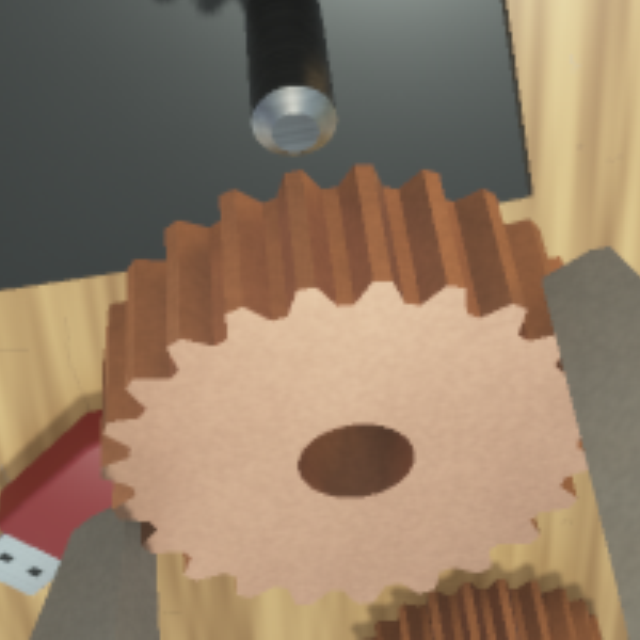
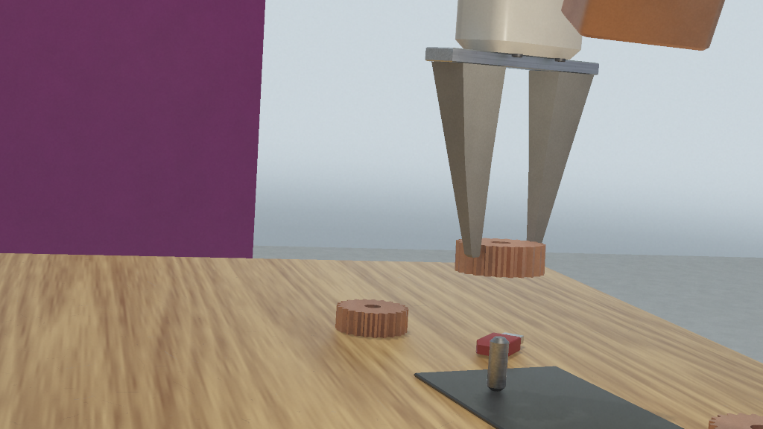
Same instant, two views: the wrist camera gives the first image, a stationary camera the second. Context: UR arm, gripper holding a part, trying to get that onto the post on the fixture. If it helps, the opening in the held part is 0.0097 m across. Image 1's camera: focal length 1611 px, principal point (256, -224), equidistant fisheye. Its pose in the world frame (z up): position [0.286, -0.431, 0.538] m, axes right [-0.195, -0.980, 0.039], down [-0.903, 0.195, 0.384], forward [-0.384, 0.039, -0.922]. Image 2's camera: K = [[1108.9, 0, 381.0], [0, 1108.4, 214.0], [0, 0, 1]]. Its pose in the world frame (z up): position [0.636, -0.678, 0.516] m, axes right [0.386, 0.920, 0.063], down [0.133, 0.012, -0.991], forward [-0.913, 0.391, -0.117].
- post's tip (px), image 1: (295, 132)
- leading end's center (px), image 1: (340, 344)
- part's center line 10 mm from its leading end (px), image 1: (351, 427)
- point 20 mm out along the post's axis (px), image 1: (308, 254)
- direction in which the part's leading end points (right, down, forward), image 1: [-0.05, -0.43, 0.90]
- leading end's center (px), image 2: (499, 272)
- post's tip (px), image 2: (499, 337)
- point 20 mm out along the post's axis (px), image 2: (503, 295)
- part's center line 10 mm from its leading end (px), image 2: (500, 250)
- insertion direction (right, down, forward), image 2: [-0.06, 0.99, 0.12]
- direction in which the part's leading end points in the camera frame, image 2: [-0.04, 1.00, 0.07]
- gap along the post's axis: 30.9 mm
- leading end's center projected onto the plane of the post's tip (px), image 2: (494, 336)
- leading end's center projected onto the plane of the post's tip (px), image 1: (316, 144)
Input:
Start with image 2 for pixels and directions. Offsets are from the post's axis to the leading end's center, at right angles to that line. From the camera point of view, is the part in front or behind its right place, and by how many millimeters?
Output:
Behind, 0.9 mm
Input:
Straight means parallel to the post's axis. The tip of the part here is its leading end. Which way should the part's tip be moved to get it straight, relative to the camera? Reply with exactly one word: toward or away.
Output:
away
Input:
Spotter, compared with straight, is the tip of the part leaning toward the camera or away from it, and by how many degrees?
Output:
Toward the camera, 2°
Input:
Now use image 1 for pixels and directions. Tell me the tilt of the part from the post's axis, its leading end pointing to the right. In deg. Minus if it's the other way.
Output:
0
